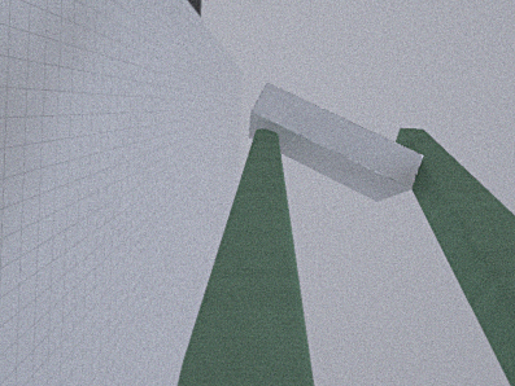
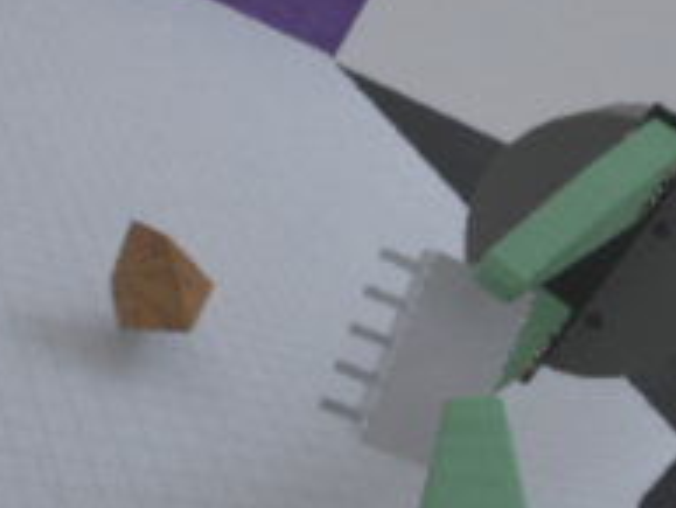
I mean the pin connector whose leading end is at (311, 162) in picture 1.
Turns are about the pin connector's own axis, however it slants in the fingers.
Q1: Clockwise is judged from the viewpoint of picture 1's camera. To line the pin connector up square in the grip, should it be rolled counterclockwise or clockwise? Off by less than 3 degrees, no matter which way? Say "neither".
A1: Counterclockwise
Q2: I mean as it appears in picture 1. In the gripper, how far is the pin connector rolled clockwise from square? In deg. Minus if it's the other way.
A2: 28
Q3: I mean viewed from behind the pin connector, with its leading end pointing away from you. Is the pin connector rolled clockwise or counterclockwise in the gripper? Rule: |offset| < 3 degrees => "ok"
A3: Clockwise
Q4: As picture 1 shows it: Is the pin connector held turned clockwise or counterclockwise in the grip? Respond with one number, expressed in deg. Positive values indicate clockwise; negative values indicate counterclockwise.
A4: 28
